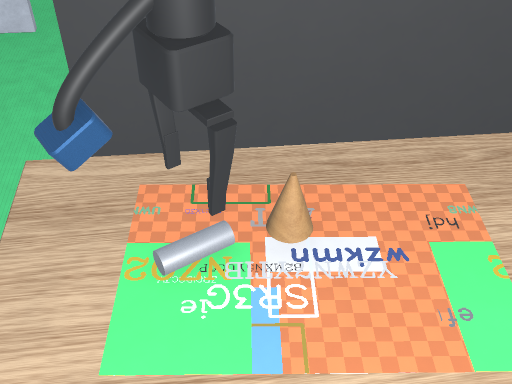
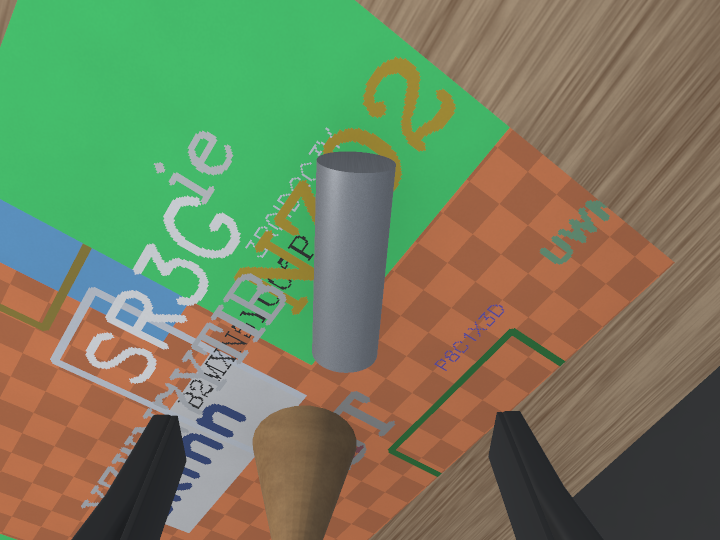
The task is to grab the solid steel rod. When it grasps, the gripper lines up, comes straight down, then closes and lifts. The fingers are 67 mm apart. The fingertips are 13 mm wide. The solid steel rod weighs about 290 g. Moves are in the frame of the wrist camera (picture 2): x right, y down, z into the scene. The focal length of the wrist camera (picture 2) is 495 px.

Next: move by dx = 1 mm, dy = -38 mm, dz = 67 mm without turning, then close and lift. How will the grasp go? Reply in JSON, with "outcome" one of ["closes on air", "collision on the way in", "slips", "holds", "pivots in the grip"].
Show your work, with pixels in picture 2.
Open fingertips: [253, 263] and [443, 263]
Their height above the table: 11 mm
Way in: clear.
The fingers overlap it by 14 mm from their tips.
Width at the pads: 25 mm
Once gripped, the pads press on it head-on.
Weight: about 290 g
Center of mass: [350, 266], 1 mm horizontally from the middle of where it's gripped
The pads can hold that.
Answer: {"outcome": "holds"}
